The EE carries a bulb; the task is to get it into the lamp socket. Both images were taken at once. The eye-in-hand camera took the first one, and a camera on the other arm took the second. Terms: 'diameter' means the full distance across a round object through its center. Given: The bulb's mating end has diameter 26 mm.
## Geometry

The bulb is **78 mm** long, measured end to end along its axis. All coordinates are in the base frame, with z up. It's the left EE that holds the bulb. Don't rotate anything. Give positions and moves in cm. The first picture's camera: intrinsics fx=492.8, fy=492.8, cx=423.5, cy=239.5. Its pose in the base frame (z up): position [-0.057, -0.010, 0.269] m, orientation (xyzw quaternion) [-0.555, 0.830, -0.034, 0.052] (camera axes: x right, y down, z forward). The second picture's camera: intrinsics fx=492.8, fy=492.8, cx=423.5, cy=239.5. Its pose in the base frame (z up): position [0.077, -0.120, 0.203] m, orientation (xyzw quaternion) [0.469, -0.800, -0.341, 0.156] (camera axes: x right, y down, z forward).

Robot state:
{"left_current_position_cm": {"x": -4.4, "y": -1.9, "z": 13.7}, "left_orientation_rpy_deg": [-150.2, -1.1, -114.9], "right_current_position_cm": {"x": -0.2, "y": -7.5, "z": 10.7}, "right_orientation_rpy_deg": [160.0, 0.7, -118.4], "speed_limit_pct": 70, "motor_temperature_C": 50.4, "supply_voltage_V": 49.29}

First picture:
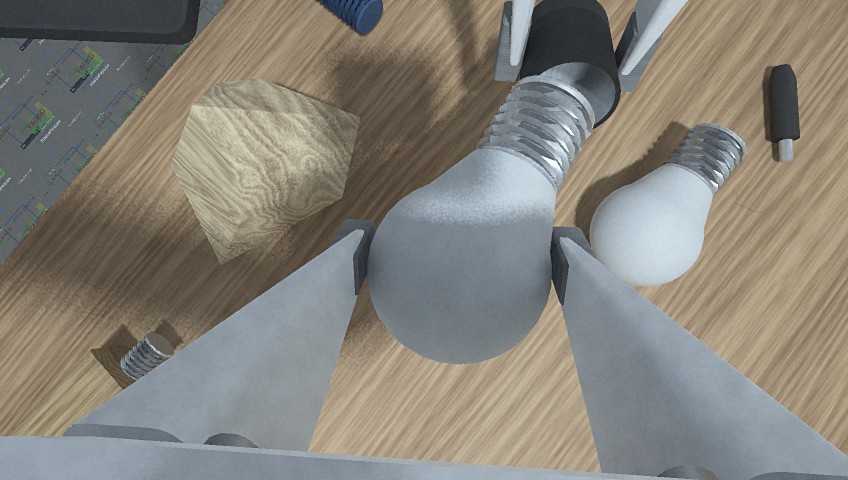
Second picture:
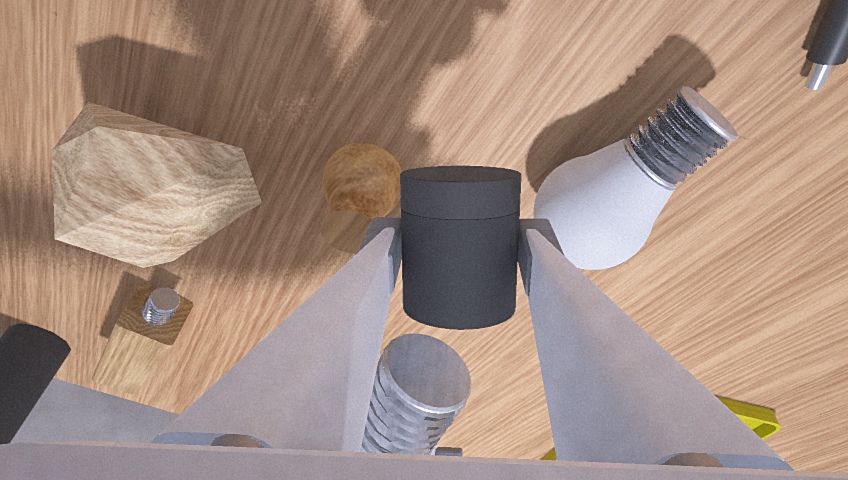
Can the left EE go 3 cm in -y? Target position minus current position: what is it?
{"x": 0.0, "y": -3.0, "z": 0.0}
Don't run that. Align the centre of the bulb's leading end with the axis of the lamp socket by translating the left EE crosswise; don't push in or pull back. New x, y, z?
{"x": -5.1, "y": -2.4, "z": 13.0}
